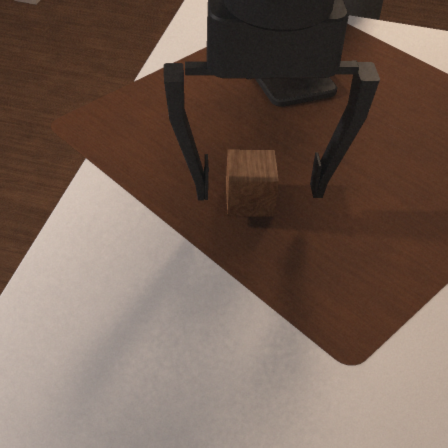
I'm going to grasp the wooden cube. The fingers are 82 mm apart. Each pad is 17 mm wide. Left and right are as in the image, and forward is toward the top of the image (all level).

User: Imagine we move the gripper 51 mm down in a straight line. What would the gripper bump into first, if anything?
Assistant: The table
